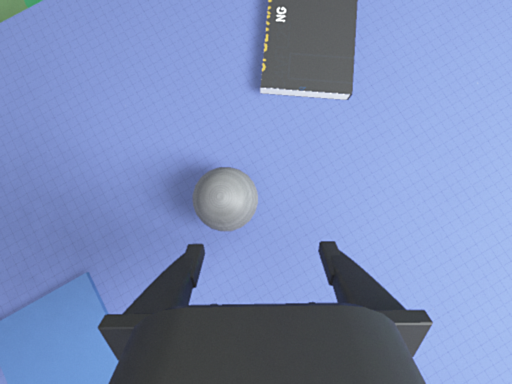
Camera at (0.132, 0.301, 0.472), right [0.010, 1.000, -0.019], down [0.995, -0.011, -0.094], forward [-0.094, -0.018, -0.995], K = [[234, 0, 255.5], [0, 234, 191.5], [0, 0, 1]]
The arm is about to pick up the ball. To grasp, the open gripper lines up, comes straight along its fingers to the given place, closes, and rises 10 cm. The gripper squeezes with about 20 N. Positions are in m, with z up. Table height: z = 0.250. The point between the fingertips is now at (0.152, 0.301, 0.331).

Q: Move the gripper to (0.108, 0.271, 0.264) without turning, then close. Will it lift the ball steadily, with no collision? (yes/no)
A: yes

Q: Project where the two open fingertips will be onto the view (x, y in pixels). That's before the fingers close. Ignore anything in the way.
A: (189, 188) and (264, 186)

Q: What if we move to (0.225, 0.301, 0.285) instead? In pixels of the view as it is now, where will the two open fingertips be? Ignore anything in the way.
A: (218, 338) and (306, 336)

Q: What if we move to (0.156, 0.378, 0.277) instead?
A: (314, 243) and (398, 241)

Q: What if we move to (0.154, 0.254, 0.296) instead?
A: (152, 245) and (242, 243)
